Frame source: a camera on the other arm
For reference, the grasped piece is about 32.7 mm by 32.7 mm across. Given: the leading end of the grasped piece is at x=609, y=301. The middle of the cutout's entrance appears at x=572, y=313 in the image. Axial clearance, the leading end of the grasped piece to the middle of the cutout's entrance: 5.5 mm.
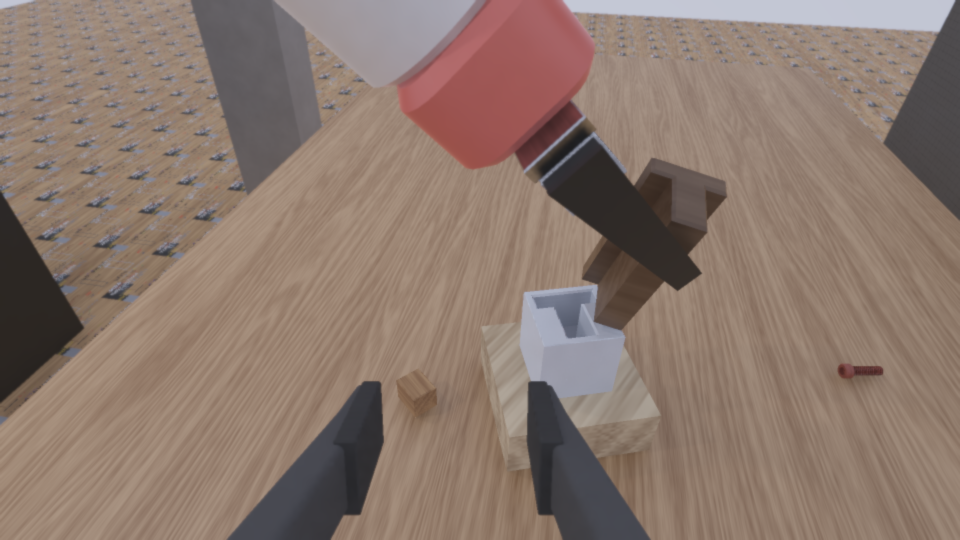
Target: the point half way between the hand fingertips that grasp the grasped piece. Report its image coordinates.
x=664, y=249
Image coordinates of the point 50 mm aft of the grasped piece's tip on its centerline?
x=654, y=242
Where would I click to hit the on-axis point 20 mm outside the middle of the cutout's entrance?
x=577, y=283
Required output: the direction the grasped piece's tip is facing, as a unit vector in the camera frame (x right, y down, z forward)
[-0.20, 0.56, 0.80]
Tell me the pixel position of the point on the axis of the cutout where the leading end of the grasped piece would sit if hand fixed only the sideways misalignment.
x=573, y=305
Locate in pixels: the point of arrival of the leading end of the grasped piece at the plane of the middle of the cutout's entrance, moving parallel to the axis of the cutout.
x=607, y=309
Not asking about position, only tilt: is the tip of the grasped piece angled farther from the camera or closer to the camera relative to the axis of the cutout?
farther
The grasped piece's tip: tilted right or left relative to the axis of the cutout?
left
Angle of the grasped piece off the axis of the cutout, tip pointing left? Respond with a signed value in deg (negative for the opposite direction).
15
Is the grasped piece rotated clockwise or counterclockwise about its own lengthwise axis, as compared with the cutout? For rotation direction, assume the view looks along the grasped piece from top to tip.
clockwise
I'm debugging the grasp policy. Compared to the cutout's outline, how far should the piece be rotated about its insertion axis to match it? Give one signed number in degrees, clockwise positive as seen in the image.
-21°
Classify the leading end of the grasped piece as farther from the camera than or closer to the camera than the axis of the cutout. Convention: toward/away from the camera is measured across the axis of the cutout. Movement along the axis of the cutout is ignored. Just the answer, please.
farther
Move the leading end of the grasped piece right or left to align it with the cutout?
left
